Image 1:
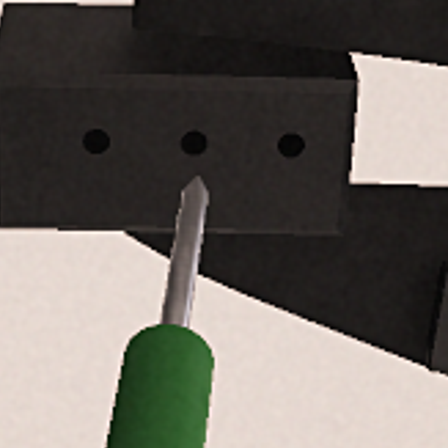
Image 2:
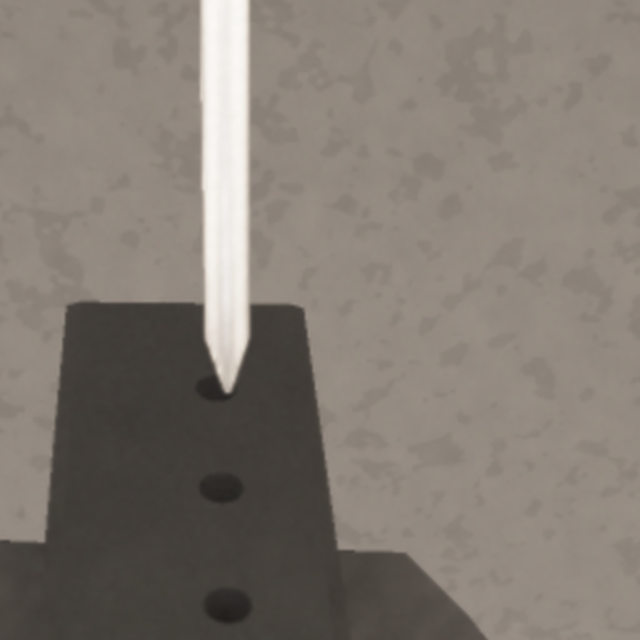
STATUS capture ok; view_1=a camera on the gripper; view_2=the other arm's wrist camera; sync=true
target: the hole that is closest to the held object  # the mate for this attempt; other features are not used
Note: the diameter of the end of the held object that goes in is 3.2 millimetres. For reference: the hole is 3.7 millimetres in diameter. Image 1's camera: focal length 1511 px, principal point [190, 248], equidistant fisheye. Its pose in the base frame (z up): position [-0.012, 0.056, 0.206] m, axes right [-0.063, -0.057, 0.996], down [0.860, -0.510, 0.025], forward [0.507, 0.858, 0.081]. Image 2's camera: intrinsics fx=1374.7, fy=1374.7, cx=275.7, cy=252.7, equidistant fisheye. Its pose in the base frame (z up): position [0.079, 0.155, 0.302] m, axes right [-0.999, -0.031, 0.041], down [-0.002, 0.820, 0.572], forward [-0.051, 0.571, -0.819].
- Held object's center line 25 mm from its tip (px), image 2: [225, 80]
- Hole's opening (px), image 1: [194, 143]
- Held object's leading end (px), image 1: [197, 177]

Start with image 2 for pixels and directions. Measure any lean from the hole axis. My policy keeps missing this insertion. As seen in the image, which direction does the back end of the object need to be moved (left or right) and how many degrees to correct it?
Right, 3 degrees

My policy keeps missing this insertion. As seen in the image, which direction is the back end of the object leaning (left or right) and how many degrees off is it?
Left, 3 degrees
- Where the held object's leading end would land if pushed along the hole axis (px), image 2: [222, 488]
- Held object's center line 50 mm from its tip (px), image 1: [159, 420]
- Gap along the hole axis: 10 mm
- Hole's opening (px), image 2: [221, 487]
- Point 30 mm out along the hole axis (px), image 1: [202, 253]

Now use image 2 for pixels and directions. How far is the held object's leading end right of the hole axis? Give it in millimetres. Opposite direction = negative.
0
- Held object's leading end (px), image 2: [227, 390]
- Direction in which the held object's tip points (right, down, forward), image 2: [-0.01, 0.89, 0.46]
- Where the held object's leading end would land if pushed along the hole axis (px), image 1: [195, 142]

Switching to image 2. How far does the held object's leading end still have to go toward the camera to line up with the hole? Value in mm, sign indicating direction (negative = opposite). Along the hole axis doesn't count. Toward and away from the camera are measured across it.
0
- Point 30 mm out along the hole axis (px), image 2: [237, 164]

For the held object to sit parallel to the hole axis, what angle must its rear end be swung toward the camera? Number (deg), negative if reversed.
6

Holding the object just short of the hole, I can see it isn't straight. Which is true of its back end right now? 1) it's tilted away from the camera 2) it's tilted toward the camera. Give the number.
1

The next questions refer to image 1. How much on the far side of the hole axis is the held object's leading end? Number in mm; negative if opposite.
0

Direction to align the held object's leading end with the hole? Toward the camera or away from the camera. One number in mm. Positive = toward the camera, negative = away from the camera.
0
